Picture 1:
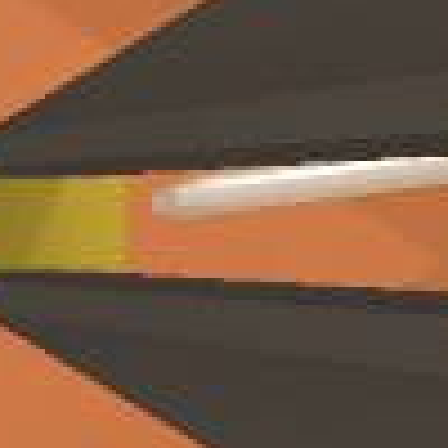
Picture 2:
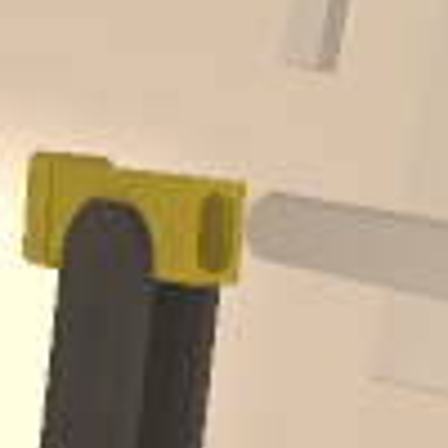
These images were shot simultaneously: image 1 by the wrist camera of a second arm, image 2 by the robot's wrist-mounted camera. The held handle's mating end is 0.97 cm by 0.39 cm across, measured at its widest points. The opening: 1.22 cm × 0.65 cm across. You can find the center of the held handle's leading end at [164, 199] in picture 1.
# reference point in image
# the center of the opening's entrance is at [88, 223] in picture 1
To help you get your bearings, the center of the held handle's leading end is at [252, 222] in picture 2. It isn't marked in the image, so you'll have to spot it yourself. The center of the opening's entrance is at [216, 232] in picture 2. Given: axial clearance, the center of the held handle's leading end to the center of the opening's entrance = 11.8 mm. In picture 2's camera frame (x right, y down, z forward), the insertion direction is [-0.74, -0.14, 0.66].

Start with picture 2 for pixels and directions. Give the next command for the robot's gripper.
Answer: Tilt the held handle's back end 6° away from the camera, pivoting on its leading end. Twist it 10° counterclockwise, as seen from its back end. Move the held handle 0.2 cm down in the image and 0.3 cm away from the camera. Then push it straight in.
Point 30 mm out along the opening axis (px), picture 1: [304, 223]
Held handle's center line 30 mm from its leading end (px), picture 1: [371, 174]
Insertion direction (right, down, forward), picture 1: [-0.91, 0.00, -0.40]
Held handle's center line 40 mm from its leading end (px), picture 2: [426, 256]
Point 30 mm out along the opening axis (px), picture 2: [352, 252]
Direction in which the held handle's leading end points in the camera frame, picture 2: [-0.66, -0.17, 0.73]
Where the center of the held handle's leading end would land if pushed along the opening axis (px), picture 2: [201, 215]
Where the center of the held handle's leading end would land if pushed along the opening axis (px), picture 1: [76, 199]
